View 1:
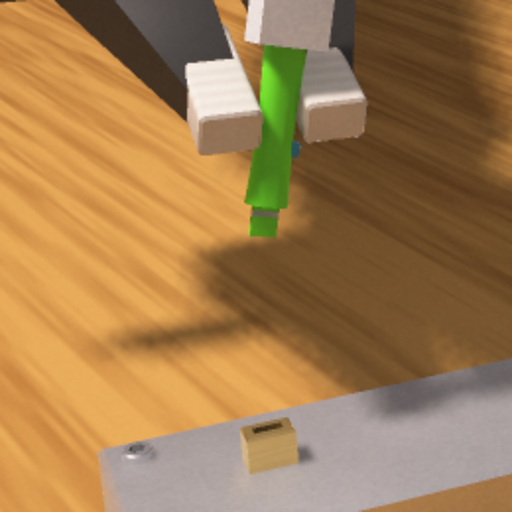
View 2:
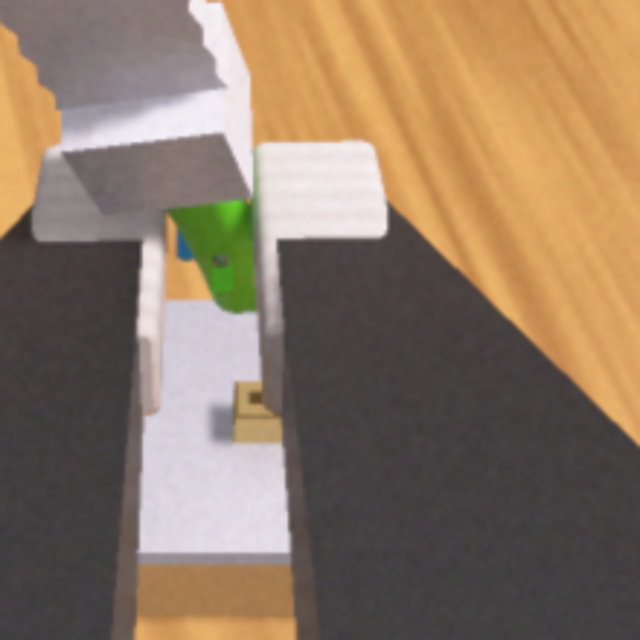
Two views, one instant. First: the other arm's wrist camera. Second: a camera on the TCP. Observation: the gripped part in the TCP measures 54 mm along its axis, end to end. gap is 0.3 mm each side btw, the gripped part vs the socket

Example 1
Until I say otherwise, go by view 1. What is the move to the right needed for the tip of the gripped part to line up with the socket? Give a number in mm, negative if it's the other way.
-1.7

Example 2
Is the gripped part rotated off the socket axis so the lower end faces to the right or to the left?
left

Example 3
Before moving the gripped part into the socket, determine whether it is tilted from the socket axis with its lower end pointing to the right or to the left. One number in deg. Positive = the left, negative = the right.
12

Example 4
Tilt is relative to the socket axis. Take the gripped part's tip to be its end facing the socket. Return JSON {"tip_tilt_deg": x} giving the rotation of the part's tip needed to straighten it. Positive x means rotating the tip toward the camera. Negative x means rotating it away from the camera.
{"tip_tilt_deg": -14}

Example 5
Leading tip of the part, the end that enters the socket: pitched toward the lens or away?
Toward the lens

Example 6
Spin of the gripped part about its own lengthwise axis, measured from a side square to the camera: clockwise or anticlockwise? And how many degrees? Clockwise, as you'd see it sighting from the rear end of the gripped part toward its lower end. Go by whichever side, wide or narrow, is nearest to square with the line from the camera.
Unclear from this view: somewhere between 8 degrees clockwise and 27 degrees anticlockwise. A closer look or another angle would help.

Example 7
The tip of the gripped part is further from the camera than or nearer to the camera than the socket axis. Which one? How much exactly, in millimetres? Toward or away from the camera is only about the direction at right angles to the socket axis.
further, 7.4 mm
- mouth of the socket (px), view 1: (267, 427)
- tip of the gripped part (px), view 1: (262, 236)
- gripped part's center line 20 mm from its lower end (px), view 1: (278, 106)
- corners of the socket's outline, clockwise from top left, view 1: (251, 428), (280, 422), (283, 427), (254, 433)
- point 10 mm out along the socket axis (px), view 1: (262, 369)
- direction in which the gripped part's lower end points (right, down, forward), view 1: [-0.13, 0.99, 0.04]
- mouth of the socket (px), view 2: (270, 398)
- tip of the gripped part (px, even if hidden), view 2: (257, 300)
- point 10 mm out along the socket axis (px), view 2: (276, 347)
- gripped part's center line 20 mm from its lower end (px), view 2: (206, 202)
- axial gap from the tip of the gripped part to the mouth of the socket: 28.6 mm
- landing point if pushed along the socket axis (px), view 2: (242, 456)
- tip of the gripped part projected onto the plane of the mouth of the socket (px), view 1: (276, 402)

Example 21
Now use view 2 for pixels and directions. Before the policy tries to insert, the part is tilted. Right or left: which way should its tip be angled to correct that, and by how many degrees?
Left, 13 degrees

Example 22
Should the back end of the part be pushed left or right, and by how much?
Right, 13°
